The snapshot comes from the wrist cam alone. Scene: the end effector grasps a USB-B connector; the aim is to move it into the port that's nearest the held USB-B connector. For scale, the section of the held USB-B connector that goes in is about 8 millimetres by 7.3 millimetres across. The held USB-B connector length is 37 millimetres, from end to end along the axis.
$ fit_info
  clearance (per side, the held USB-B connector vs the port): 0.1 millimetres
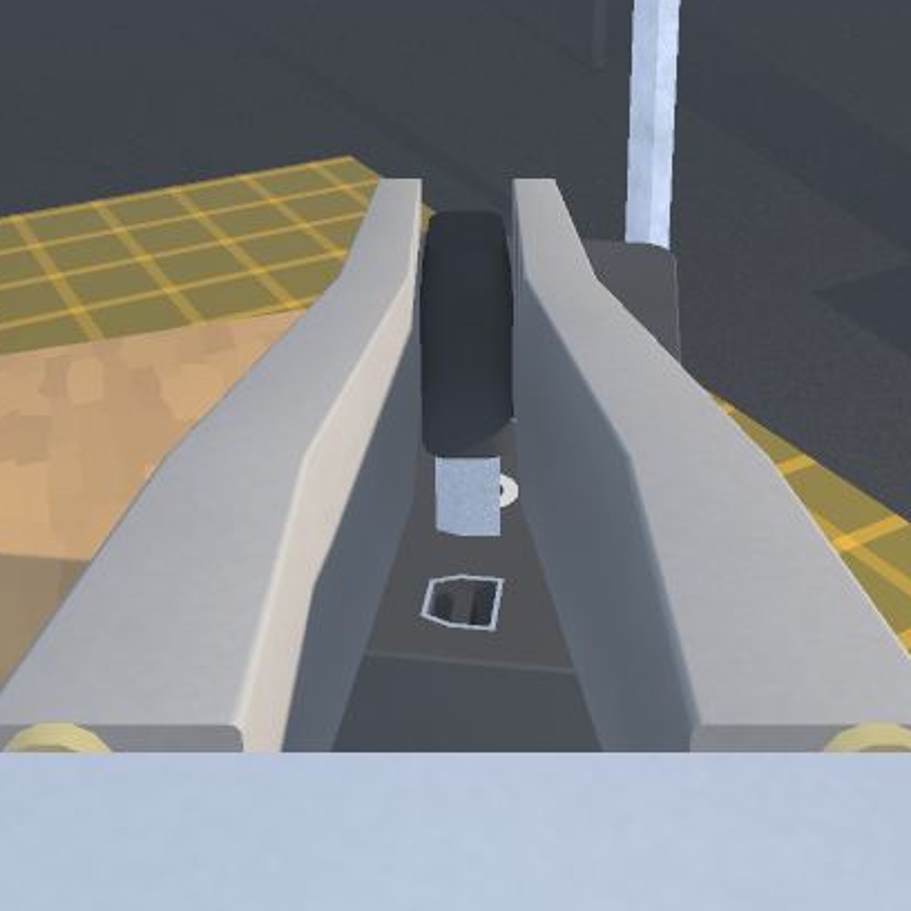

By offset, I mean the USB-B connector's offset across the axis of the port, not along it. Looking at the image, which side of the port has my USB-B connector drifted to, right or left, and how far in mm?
Right, 0.7 mm
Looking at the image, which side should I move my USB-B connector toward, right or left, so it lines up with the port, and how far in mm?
Left, 0.7 mm
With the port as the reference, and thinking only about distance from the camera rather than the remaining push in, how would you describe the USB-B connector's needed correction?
Closer to the camera
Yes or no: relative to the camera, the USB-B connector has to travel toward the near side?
Yes
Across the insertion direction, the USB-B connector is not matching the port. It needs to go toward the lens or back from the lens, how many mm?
Toward the lens, 4.2 mm.
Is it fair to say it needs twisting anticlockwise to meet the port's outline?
No
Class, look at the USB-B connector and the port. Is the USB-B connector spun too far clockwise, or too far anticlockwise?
anticlockwise
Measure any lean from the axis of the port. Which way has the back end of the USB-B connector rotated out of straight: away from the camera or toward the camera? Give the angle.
Toward the camera, 3°
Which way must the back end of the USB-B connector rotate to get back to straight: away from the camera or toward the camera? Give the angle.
Away from the camera, 3°
